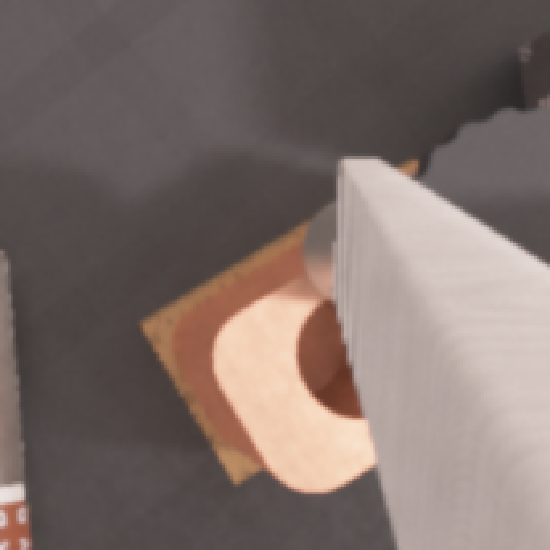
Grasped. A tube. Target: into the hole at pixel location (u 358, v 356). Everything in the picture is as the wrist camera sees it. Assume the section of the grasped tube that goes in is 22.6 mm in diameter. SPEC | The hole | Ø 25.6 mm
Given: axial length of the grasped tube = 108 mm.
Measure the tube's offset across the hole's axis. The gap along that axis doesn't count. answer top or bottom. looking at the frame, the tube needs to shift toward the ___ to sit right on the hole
bottom

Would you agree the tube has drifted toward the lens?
Yes

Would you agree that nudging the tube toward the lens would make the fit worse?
Yes

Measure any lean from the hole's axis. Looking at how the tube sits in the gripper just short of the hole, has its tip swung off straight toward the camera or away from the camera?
Its tip has swung 9° away from the camera.

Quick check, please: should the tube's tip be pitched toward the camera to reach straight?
Yes
